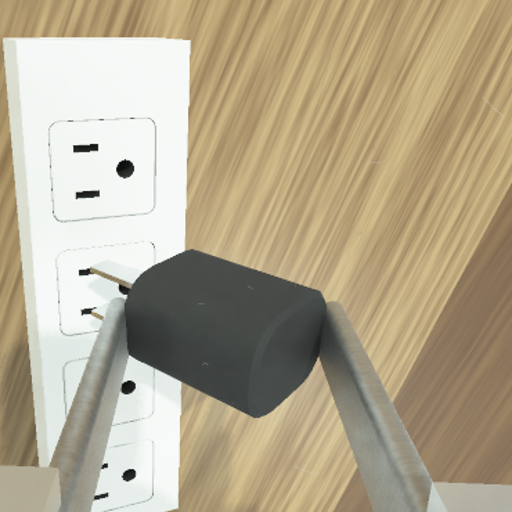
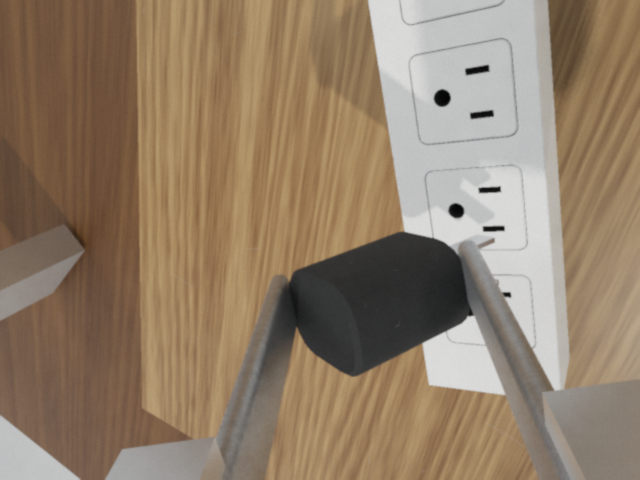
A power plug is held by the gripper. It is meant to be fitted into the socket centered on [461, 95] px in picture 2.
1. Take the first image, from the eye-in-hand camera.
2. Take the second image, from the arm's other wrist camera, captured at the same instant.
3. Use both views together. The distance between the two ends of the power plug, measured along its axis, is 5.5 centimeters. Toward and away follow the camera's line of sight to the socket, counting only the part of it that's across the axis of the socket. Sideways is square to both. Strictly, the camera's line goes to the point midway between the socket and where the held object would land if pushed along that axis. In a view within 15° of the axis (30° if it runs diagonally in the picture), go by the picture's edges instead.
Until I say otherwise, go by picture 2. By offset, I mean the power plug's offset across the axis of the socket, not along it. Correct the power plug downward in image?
No

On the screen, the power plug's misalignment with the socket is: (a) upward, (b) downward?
(b) downward

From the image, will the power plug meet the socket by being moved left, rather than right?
Yes

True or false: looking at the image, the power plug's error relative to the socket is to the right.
True

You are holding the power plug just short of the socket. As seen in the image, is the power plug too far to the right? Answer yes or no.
Yes

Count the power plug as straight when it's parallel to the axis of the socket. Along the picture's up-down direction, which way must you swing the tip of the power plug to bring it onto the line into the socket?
Downward

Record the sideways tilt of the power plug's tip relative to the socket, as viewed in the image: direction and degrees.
Right, 30°

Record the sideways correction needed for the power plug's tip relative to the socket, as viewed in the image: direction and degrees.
Left, 30°

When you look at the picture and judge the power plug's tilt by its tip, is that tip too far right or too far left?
The tip is too far right.
